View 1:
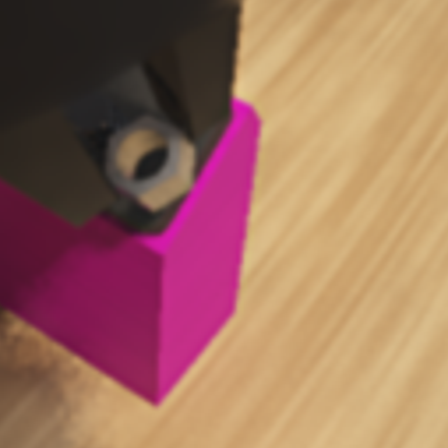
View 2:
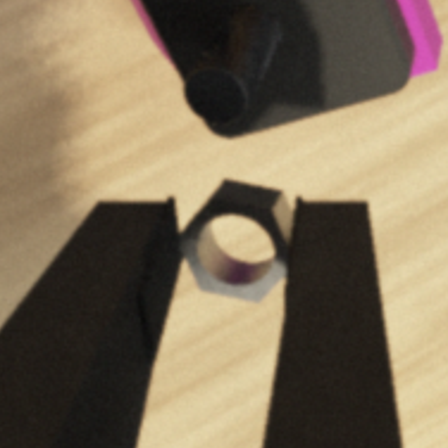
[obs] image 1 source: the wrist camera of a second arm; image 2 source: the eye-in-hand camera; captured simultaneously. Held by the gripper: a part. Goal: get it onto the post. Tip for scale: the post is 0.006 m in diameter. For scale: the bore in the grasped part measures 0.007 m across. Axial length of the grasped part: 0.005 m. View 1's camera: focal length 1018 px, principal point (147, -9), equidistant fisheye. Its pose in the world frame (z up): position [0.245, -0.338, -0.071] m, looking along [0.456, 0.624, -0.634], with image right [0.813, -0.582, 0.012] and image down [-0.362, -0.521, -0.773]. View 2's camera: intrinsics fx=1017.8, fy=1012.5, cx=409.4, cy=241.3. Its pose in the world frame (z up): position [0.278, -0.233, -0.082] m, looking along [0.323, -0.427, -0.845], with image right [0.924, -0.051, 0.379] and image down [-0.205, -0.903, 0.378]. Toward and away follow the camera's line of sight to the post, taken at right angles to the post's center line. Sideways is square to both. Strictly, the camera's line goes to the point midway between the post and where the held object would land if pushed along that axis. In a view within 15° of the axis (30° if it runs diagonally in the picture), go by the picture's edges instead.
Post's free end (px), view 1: (89, 111)
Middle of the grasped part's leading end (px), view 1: (158, 171)
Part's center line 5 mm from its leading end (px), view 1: (143, 155)
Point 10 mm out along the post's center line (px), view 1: (62, 86)
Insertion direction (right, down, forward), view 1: [0.28, 0.41, 0.86]
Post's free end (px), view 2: (214, 96)
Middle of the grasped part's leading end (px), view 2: (248, 228)
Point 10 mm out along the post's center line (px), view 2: (182, 153)
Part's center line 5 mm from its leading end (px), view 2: (235, 251)
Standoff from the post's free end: 1.0 mm
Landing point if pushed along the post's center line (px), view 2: (250, 223)
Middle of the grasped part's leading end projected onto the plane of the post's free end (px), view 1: (160, 173)

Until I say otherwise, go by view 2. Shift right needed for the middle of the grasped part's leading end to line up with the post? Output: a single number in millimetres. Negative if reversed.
-7.9

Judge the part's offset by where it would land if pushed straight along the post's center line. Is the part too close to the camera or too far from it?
Too far

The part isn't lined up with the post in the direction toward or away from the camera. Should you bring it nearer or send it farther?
Nearer

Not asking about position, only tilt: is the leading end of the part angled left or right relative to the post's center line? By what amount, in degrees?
Right, 4 deg

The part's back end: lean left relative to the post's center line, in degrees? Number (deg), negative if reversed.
4

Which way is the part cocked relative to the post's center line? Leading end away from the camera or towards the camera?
Away

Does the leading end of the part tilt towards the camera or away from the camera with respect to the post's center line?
Away

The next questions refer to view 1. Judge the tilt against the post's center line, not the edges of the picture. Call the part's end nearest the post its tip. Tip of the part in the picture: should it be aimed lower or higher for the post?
higher

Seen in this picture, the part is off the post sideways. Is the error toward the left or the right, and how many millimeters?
Toward the right, 9.7 mm

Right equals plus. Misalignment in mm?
9.7 mm
